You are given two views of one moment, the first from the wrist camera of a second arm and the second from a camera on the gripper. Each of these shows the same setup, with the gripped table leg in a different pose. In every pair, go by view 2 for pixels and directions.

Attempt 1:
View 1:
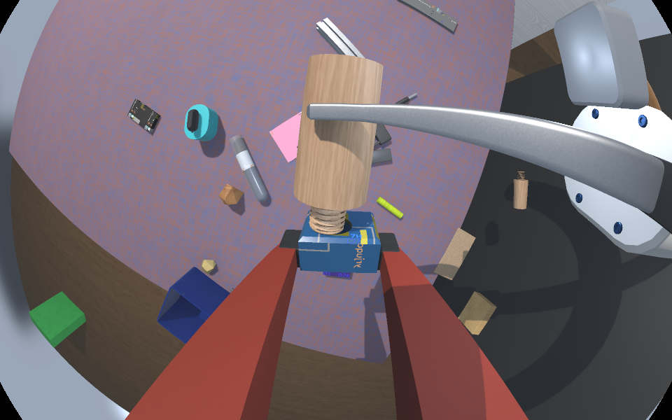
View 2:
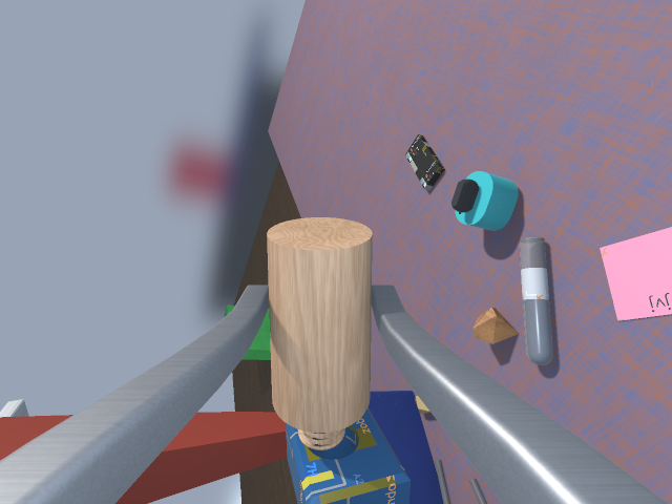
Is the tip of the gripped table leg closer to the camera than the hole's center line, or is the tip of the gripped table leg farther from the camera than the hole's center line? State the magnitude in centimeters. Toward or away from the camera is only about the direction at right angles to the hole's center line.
0.22 cm farther
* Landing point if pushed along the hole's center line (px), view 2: x=321, y=433

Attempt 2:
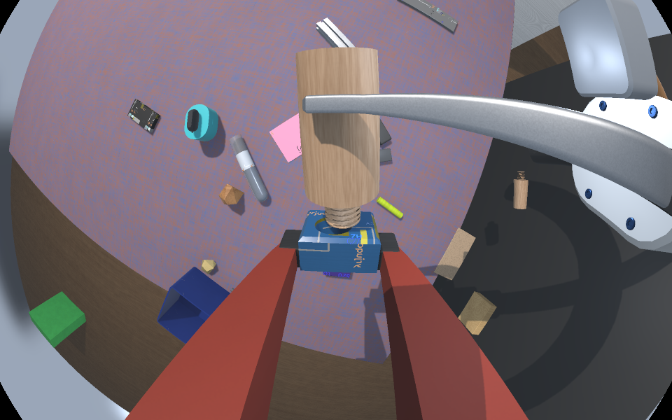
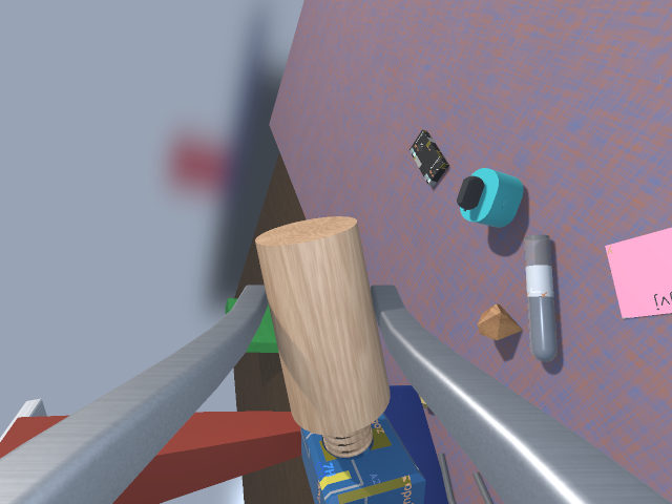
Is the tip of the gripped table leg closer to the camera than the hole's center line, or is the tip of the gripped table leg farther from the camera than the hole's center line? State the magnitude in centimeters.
0.44 cm closer
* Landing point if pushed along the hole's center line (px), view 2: x=348, y=449
